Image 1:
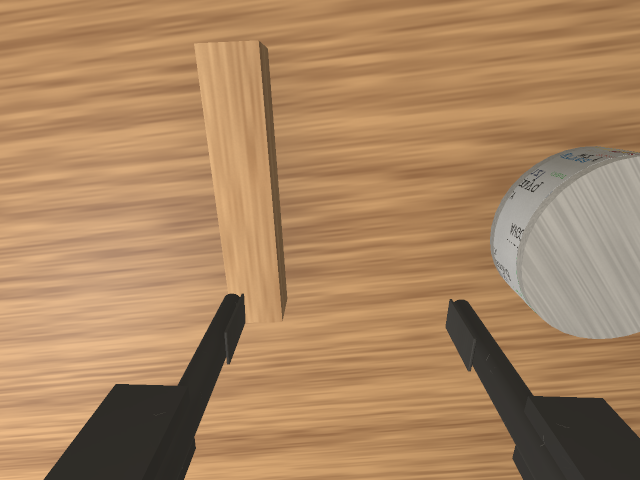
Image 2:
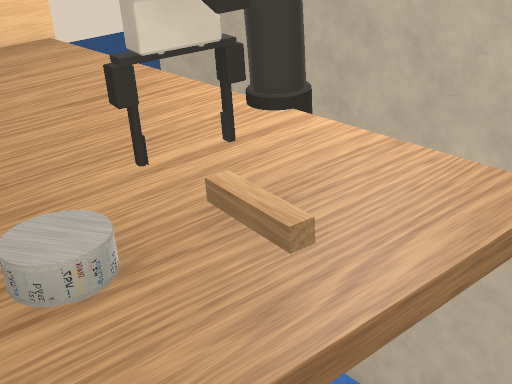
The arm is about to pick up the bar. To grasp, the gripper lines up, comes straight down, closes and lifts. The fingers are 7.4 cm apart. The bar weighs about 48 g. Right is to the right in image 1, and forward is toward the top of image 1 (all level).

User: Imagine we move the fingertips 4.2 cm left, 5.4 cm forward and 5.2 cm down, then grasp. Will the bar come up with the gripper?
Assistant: Yes

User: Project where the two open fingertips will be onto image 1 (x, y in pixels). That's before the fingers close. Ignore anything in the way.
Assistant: [167, 142] and [331, 145]

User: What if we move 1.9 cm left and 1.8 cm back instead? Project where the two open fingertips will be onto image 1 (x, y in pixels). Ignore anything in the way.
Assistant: [200, 349] and [392, 354]

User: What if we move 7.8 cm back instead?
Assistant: [257, 465] and [426, 470]

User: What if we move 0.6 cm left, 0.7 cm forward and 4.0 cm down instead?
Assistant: [248, 251] and [410, 255]
